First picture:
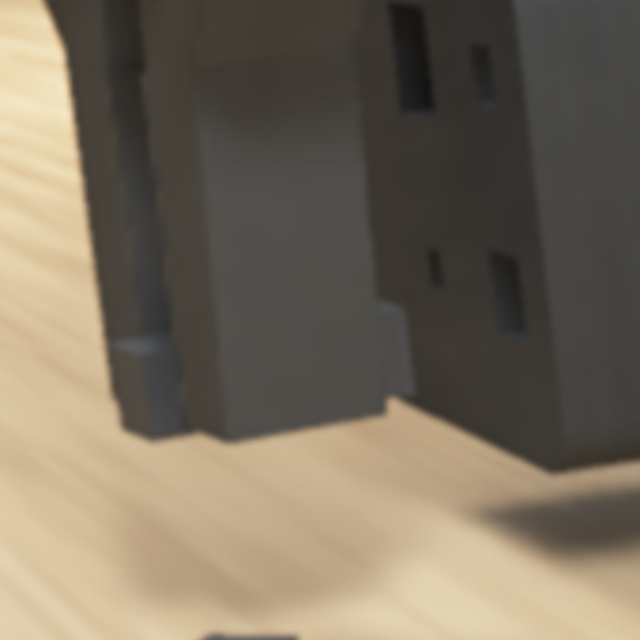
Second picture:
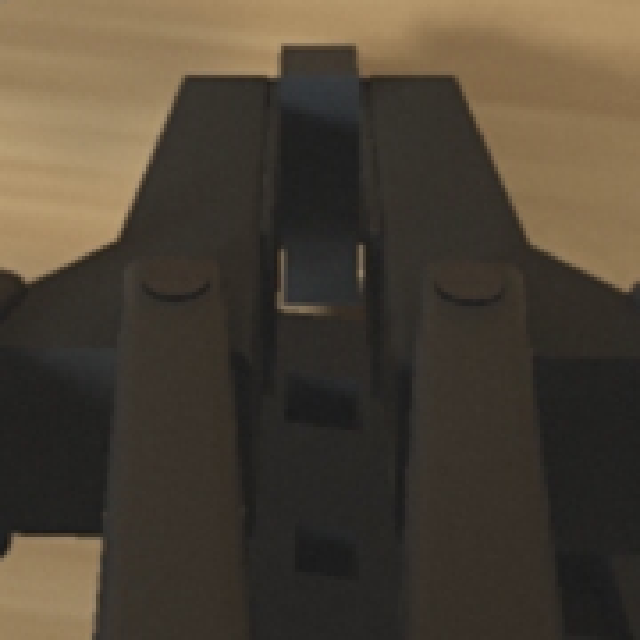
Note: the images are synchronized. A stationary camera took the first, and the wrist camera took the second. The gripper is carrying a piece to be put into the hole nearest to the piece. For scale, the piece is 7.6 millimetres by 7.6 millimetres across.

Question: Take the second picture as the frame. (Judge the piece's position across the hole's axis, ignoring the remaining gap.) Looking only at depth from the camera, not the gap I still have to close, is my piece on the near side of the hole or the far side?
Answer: It's on the far side.

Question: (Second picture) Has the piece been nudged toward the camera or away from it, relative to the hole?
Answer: Away from it

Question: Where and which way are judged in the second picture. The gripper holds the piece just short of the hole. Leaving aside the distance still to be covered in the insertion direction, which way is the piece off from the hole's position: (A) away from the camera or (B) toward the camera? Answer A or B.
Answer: A

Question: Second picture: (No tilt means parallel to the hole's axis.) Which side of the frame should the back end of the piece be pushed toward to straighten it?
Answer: Right

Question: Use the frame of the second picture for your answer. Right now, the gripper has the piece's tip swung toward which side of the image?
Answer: Right

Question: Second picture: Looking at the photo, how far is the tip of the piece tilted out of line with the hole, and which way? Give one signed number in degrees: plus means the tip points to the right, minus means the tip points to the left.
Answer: 7°

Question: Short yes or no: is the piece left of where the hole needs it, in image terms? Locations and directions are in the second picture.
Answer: Yes
